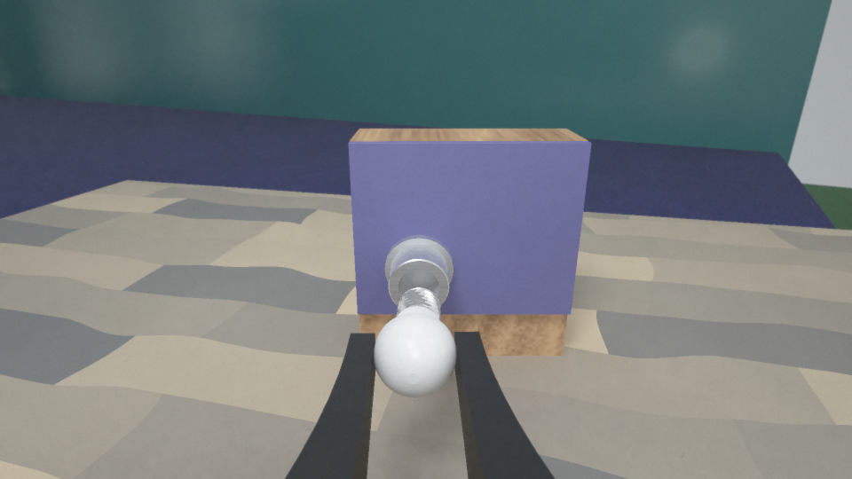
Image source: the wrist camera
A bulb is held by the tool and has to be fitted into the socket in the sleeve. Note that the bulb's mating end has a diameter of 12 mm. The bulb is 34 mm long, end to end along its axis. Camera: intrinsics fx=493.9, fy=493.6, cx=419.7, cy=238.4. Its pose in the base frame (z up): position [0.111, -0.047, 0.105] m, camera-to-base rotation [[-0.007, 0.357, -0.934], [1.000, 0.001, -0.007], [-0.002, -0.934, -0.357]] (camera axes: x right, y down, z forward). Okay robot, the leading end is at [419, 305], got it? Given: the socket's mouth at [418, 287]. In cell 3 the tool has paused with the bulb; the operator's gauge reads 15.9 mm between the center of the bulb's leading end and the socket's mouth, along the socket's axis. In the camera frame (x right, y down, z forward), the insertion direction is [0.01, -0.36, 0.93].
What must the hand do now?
Move the bulb 2 mm away from the viewer. Then push it straight in.

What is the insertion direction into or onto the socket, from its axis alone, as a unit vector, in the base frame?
[-1.00, 0.00, 0.00]

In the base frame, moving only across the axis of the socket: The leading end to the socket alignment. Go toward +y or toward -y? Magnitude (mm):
0 mm

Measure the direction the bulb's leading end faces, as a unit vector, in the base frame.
[-1.00, 0.03, -0.02]

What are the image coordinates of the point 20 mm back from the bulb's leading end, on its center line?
[416, 343]

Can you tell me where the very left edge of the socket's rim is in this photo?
[398, 287]

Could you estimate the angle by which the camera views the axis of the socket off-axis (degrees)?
27

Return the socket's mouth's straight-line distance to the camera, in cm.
15.5 cm

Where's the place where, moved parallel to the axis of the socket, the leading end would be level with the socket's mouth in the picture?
[419, 280]

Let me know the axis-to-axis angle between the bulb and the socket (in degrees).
2
